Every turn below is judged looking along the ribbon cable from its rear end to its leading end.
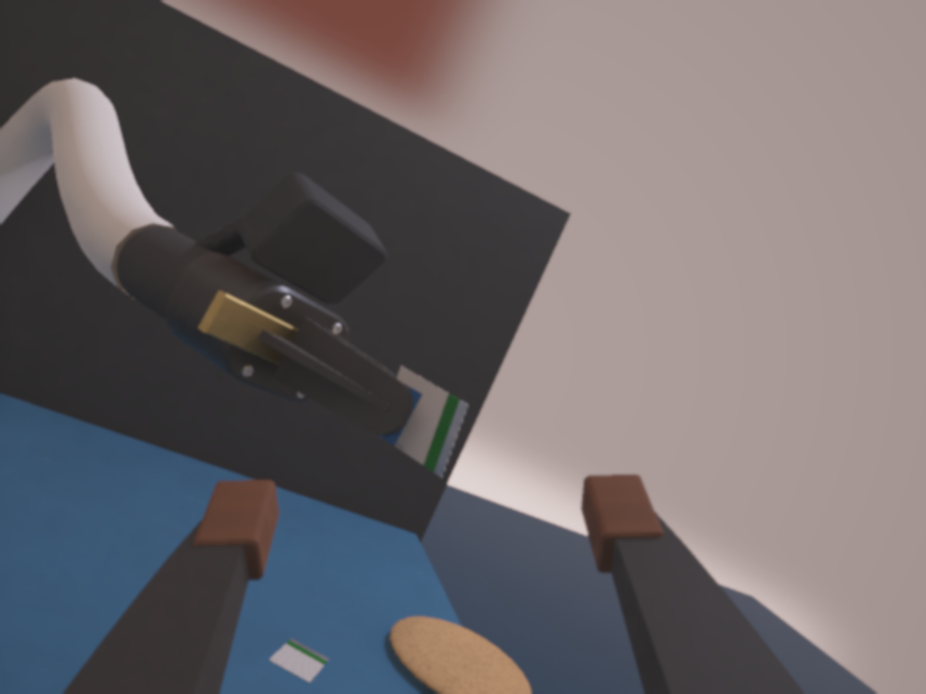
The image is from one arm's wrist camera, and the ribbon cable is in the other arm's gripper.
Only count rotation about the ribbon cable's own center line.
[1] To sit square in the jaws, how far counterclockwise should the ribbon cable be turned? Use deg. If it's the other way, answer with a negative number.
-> 16.0

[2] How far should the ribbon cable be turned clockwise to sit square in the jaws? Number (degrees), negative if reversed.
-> -16.0
